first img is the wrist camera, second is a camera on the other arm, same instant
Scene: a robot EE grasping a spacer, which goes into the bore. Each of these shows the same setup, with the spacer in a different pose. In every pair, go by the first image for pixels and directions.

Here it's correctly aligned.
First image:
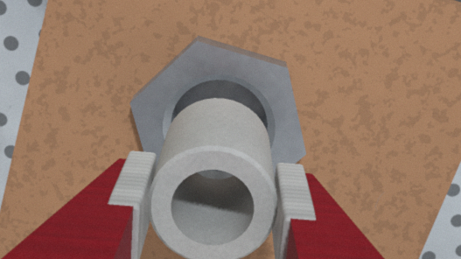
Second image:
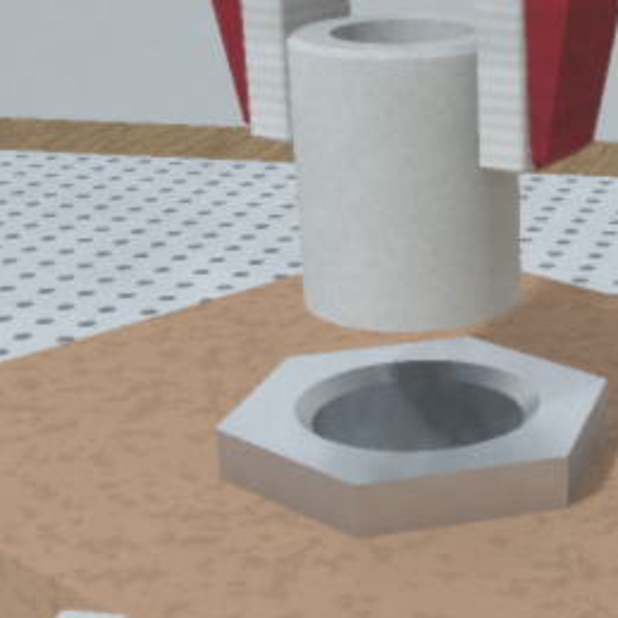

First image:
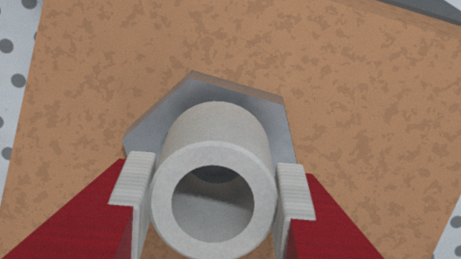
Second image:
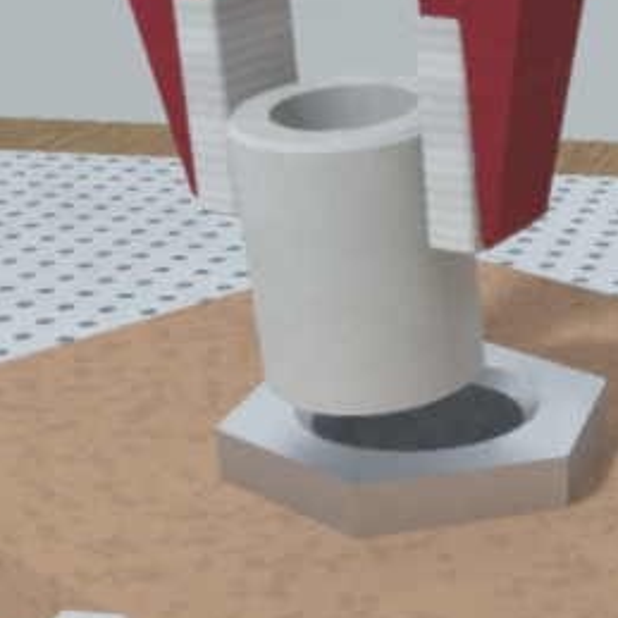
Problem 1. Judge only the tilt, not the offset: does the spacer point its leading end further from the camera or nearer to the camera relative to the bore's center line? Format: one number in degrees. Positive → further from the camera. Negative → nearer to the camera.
+6

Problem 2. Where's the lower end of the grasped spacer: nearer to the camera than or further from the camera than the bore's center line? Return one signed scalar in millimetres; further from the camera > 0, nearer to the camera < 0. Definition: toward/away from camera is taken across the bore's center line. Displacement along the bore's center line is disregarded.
-7.3

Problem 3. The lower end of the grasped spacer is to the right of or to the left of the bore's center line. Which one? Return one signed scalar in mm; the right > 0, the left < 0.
+0.6

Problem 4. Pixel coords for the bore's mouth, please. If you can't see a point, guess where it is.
x=213, y=165

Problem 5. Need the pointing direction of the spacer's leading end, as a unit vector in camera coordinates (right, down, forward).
[0.00, -0.21, 0.98]

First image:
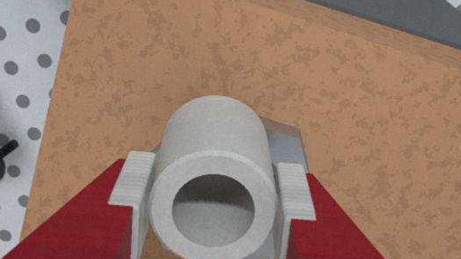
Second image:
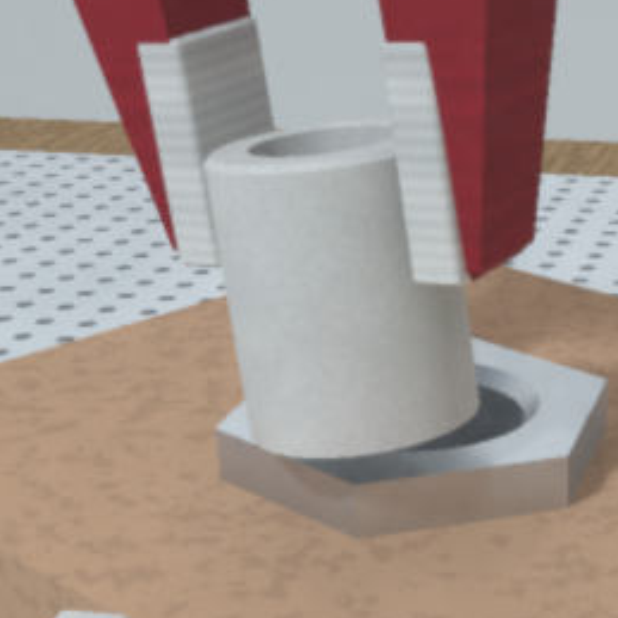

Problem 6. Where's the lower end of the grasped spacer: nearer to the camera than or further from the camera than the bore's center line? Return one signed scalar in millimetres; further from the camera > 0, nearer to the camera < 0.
-15.4

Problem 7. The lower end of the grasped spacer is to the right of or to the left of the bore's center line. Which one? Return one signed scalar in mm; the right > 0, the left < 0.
-6.4

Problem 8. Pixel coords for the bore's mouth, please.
x=228, y=196

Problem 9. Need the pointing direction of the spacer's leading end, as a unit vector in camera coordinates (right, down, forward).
[-0.02, -0.31, 0.95]

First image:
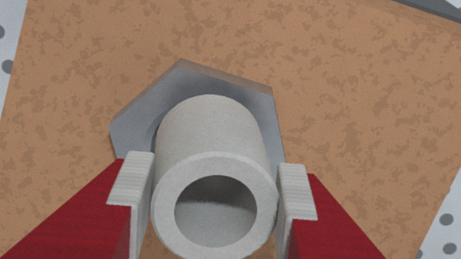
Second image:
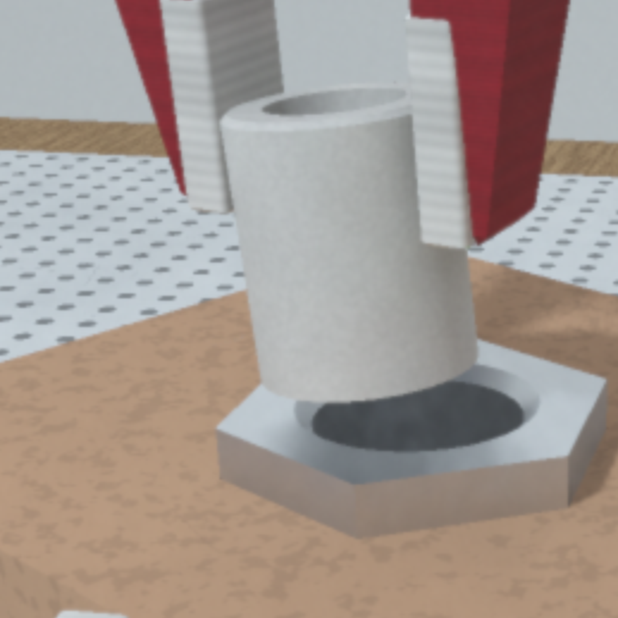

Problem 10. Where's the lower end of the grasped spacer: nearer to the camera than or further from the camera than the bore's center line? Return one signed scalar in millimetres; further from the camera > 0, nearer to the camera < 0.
-6.5

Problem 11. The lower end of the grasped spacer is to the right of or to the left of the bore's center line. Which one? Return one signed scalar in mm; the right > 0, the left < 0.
+1.8

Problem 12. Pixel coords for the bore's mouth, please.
x=200, y=154

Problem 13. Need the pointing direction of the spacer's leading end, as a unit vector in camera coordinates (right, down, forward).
[-0.08, -0.33, 0.94]

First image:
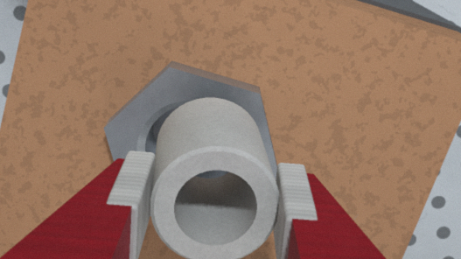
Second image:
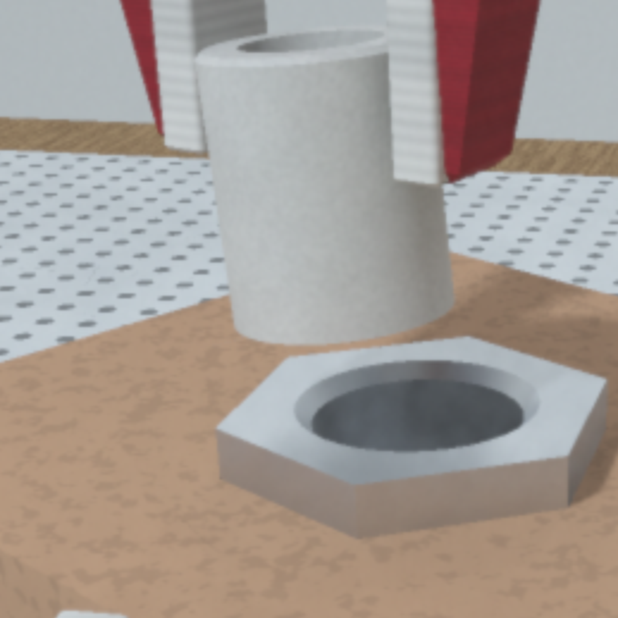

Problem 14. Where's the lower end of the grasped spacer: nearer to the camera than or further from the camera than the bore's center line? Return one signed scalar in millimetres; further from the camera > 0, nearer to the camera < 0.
-7.7

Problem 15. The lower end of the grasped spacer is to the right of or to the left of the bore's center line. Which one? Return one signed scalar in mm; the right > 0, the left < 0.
+4.0

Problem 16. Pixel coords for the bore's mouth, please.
x=192, y=153

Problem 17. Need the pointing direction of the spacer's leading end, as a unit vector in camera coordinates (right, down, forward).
[-0.07, -0.27, 0.96]
